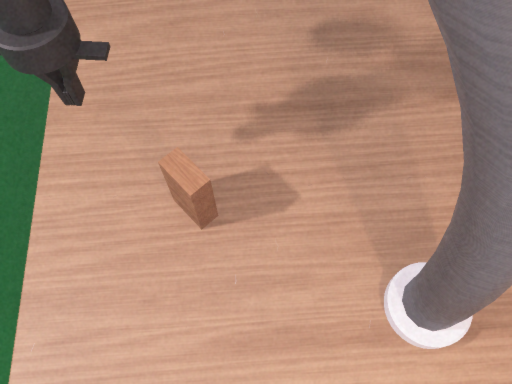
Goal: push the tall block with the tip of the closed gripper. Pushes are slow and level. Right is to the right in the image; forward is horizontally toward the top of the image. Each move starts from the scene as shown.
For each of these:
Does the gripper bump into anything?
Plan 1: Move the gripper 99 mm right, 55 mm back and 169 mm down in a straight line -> Yes.
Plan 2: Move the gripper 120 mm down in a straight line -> No.
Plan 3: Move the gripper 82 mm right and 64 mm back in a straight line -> No.
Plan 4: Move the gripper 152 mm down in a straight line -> No.
